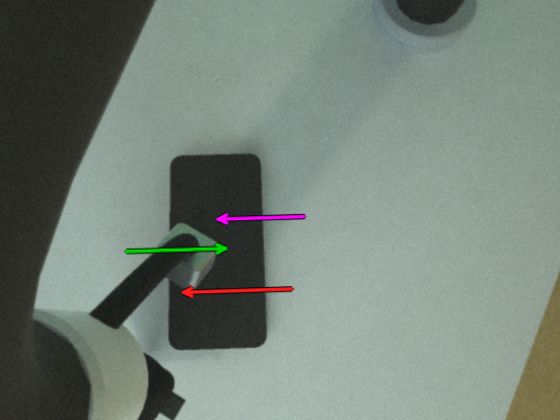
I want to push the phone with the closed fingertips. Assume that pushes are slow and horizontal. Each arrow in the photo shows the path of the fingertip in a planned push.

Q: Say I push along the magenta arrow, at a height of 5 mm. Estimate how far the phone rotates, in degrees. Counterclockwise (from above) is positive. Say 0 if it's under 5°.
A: 23
